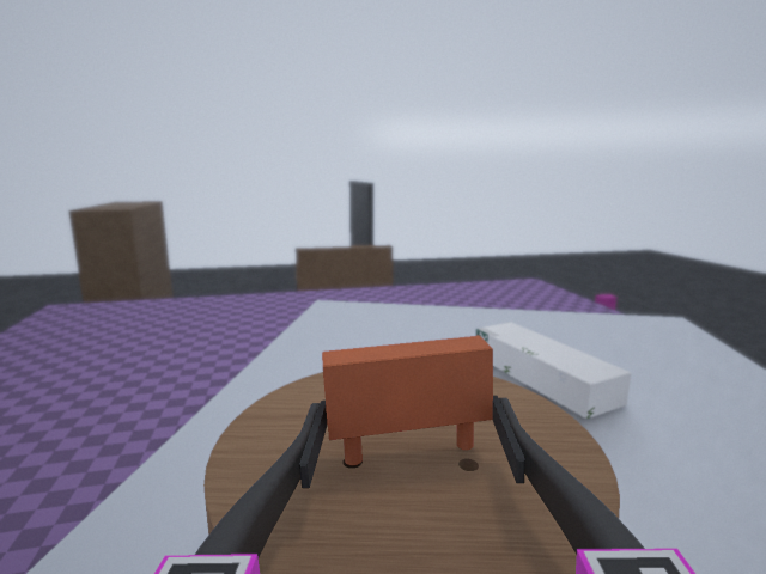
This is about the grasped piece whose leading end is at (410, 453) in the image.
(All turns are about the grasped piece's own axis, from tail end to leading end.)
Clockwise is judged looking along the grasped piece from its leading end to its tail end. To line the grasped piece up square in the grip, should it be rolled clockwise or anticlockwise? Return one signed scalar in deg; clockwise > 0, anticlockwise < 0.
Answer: -10
